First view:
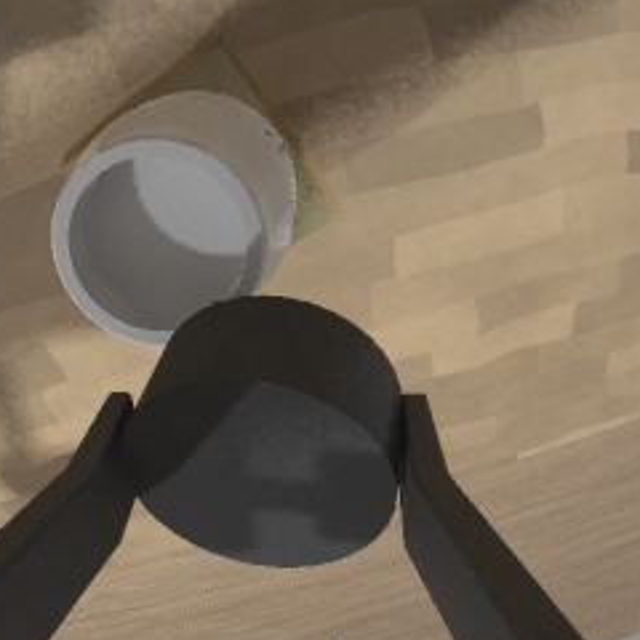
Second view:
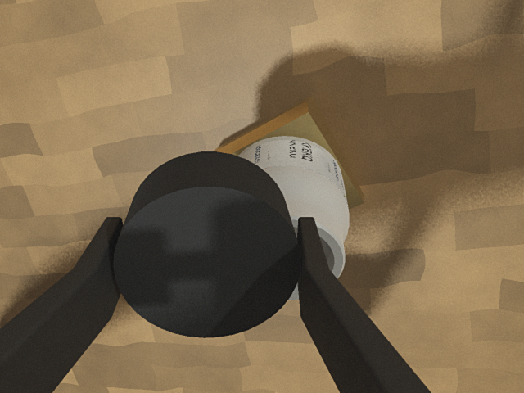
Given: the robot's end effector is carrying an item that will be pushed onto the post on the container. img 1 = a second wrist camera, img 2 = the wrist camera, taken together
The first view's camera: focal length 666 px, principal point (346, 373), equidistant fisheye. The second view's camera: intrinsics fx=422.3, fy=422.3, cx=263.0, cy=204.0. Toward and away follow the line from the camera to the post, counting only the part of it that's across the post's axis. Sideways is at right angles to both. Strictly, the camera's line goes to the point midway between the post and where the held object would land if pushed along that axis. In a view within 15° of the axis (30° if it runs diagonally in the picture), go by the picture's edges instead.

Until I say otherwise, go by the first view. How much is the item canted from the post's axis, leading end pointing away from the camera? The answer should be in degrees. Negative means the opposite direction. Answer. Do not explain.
-12
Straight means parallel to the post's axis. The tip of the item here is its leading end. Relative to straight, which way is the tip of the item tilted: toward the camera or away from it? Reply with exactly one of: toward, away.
toward
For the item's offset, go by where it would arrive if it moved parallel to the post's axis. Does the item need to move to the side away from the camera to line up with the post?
No
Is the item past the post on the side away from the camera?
Yes
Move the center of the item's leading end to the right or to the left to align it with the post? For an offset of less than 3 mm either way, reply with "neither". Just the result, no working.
Left
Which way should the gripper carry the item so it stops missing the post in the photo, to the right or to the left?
It should carry it to the left.
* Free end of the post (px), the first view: (154, 247)
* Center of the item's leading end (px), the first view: (278, 399)
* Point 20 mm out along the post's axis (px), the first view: (134, 277)
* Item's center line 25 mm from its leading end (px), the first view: (257, 477)
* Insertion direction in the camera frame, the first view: [-0.04, -0.49, 0.87]
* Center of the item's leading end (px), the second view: (210, 224)
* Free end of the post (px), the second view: (284, 263)
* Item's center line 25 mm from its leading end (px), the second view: (209, 264)
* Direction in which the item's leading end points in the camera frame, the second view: [-0.10, -0.47, 0.87]
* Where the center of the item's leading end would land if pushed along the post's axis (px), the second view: (215, 201)
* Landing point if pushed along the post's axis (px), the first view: (280, 370)
